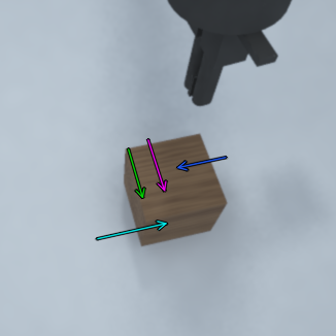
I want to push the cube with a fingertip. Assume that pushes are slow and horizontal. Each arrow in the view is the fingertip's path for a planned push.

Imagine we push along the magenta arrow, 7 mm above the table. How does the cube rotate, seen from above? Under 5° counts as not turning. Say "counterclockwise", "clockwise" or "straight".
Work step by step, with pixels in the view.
The push goes from [148, 139] to [164, 190].
In the view, it goes mostly down.
The center of mass is at [169, 191]. Projected to the push's height, it's at [166, 202].
The push's line passes through the center of mass.
Pushing down, through the center of mass, slides it with almost no turn.
Answer: straight
